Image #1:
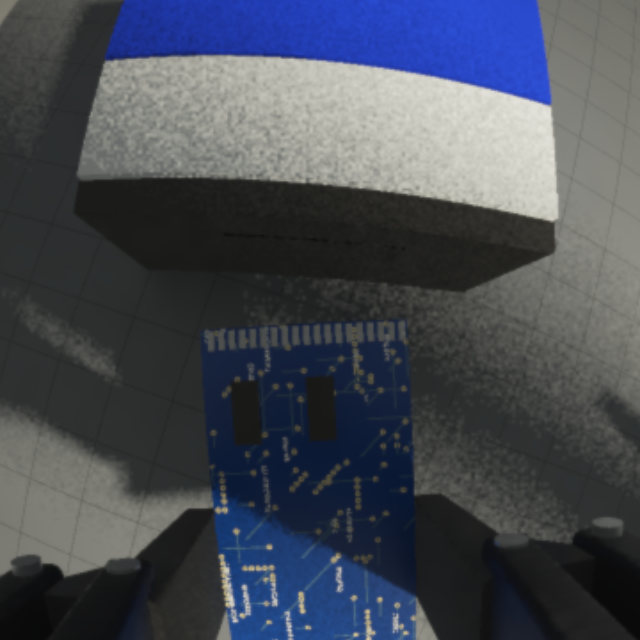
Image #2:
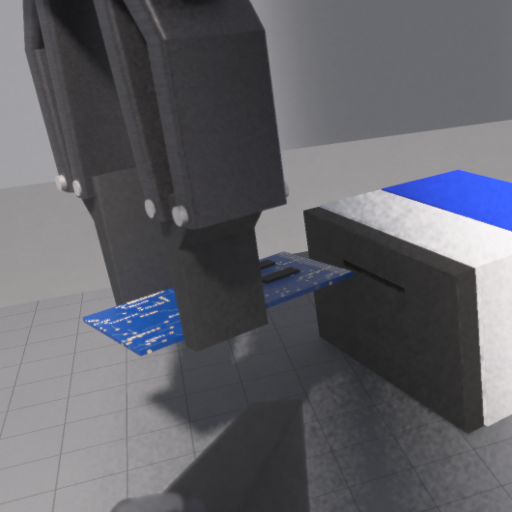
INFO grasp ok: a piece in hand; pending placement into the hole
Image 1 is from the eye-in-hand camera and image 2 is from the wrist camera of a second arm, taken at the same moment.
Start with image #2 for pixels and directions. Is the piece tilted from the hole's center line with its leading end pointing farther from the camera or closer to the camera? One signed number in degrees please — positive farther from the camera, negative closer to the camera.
6.3
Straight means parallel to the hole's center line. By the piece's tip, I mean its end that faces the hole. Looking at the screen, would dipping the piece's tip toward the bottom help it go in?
Yes
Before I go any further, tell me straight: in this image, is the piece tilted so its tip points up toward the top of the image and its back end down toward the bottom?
Yes
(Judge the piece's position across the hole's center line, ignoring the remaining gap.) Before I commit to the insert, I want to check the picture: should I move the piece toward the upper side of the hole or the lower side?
Move it toward the lower side in the picture.
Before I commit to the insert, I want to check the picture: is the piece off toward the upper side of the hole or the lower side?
It's off toward the upper side in the picture.
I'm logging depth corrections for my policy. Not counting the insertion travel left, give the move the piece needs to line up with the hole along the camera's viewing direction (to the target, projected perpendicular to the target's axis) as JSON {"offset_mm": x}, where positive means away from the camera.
{"offset_mm": 2.4}
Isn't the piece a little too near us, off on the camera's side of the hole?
Yes
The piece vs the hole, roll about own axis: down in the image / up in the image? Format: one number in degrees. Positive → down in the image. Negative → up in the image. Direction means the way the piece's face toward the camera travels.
-2.6
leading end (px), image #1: (303, 323)
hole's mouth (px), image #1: (315, 240)
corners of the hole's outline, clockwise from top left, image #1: (222, 233), (408, 248), (405, 250), (223, 235)
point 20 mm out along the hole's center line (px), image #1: (309, 332)
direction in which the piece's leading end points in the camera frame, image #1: [-0.05, -1.00, -0.07]
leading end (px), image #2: (317, 262)
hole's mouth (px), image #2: (372, 276)
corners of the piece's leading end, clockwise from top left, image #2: (284, 251), (352, 271), (353, 275), (285, 255)
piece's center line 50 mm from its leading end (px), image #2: (173, 313)
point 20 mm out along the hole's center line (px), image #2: (321, 292)
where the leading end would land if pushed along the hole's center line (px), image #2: (367, 248)
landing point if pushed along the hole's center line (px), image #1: (310, 225)
